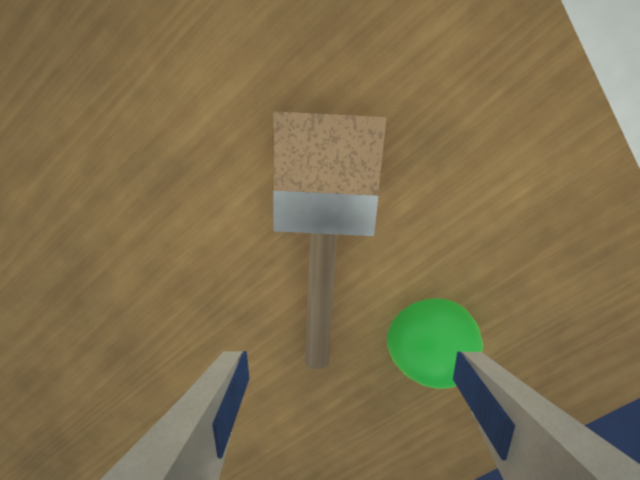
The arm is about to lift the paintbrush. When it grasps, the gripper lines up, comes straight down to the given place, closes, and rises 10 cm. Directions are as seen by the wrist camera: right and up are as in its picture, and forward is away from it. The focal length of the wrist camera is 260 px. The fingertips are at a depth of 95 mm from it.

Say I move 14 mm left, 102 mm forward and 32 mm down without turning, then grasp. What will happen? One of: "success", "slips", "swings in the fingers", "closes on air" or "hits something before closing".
success

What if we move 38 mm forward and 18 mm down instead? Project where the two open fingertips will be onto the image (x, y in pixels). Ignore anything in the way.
(268, 365) and (416, 365)
